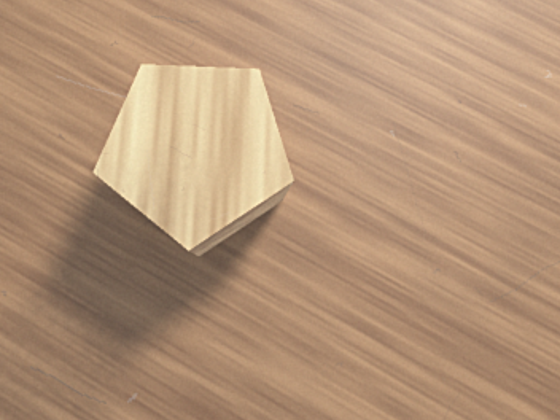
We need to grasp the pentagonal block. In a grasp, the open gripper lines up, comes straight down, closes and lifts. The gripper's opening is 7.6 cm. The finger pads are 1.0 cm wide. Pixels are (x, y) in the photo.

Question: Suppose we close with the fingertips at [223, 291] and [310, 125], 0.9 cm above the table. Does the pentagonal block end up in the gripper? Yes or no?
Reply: No
